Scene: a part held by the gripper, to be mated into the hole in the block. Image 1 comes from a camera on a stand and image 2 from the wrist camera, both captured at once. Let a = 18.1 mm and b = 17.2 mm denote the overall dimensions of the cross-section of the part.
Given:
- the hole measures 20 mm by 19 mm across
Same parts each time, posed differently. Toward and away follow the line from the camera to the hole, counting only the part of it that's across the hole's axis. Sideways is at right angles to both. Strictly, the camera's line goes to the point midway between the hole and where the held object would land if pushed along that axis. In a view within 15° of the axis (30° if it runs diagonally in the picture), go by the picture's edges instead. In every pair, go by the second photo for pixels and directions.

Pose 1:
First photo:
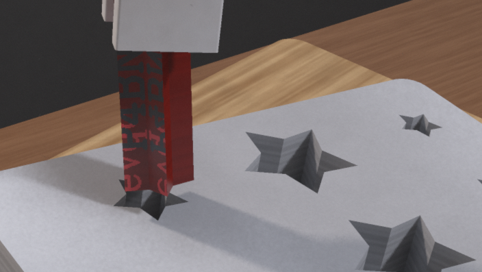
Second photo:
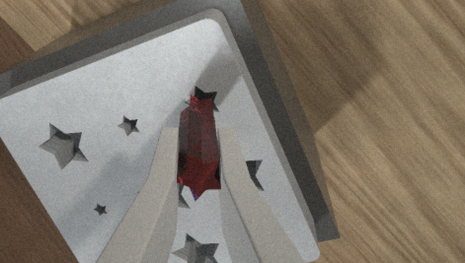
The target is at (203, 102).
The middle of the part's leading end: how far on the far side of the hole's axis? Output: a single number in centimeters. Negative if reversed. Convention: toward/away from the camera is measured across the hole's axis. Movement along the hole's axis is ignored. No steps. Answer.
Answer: +0.16

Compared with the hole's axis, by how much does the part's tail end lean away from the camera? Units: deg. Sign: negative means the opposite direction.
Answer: -9.3

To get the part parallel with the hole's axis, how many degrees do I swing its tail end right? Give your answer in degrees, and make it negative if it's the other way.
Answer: -7.4
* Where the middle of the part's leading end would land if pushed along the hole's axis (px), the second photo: (200, 104)

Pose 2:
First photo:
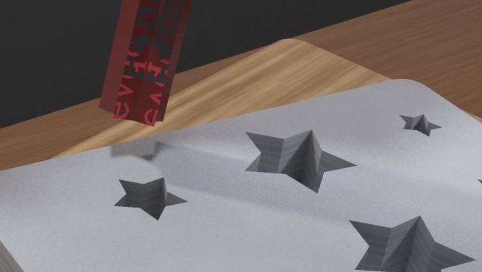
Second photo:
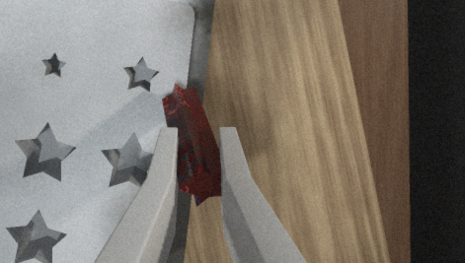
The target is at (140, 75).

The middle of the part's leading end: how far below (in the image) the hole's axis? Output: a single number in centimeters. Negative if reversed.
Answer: +0.98

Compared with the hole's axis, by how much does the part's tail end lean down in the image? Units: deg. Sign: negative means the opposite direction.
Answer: +18.3

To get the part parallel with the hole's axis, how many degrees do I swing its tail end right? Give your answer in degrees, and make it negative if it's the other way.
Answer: -10.5
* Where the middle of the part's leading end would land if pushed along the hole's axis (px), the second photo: (180, 93)

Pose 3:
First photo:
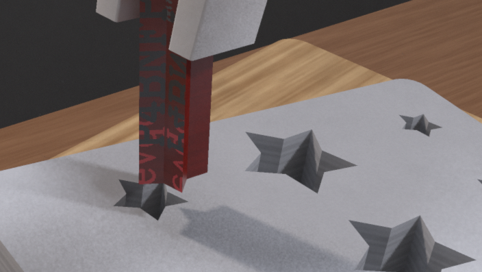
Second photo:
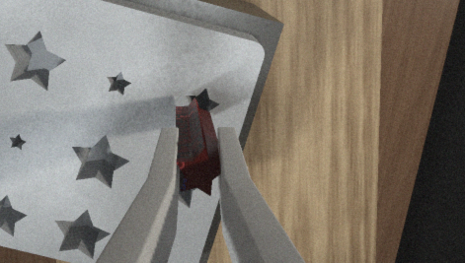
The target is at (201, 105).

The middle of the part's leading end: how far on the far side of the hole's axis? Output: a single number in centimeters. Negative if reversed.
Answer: +0.11

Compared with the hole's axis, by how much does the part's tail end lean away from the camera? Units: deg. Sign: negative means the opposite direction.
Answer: -3.9

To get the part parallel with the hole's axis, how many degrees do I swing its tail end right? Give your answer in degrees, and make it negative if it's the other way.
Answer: -3.3
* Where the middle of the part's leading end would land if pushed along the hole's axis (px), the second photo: (192, 107)

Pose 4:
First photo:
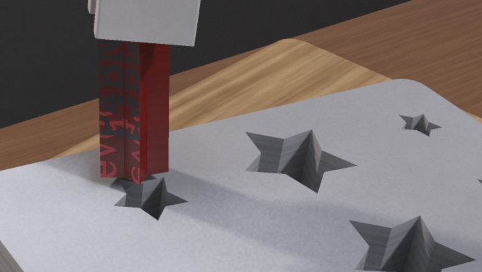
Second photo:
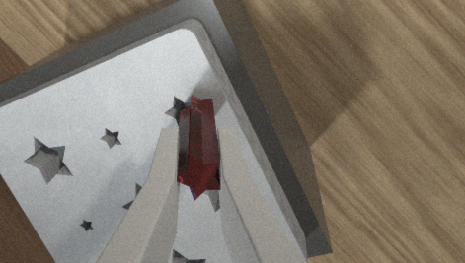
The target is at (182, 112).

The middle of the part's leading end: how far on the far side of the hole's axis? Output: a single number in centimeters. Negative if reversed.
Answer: -0.66

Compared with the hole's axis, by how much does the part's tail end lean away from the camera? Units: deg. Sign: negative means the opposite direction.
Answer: -8.2

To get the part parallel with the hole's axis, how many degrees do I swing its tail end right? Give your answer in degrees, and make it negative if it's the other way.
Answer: -8.2
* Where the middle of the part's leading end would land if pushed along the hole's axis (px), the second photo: (199, 107)

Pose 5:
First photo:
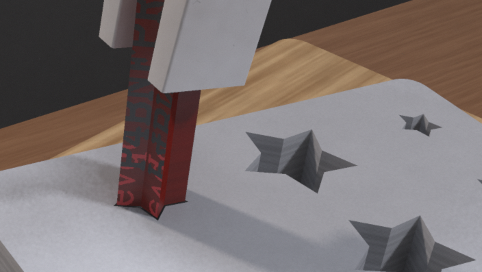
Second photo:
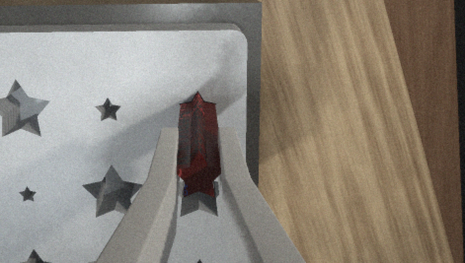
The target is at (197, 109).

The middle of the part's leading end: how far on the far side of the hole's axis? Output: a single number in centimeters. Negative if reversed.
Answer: 0.00

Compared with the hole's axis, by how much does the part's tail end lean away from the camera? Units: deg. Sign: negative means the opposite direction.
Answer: 0.0

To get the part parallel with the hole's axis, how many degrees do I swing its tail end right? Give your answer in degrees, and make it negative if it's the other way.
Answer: 0.0
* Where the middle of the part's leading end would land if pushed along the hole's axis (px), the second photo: (197, 109)

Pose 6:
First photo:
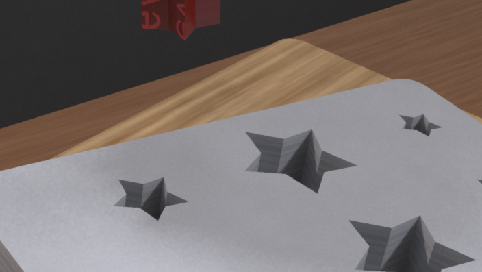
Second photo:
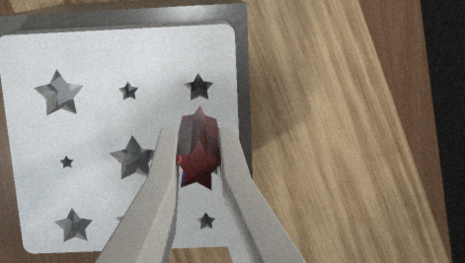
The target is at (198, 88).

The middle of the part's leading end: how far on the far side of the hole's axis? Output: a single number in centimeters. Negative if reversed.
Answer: +0.30

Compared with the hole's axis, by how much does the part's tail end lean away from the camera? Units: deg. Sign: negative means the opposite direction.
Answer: -8.3

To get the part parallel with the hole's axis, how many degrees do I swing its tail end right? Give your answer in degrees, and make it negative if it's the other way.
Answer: +0.2
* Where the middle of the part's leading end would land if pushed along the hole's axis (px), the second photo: (199, 92)
